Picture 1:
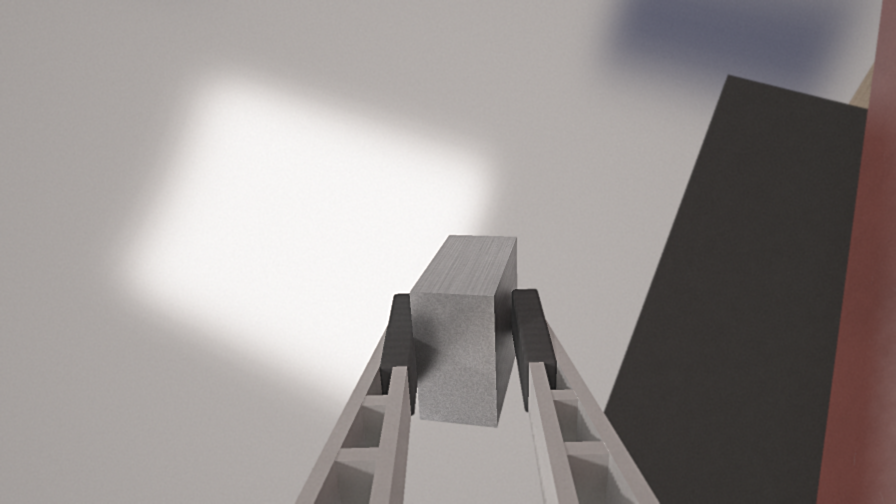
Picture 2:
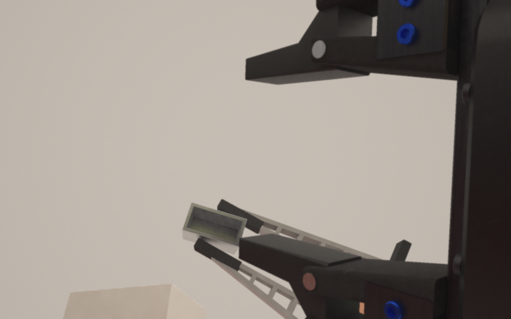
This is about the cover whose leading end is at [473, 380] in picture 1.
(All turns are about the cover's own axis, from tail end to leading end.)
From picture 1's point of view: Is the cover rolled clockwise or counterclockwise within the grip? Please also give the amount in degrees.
clockwise, 13°

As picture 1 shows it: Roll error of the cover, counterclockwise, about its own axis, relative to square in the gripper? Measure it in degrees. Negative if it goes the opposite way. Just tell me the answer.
-13

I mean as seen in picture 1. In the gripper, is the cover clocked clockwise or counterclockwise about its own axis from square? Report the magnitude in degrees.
clockwise, 13°

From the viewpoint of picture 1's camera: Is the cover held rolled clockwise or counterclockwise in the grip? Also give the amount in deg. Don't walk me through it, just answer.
clockwise, 13°

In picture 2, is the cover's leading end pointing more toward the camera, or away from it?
toward
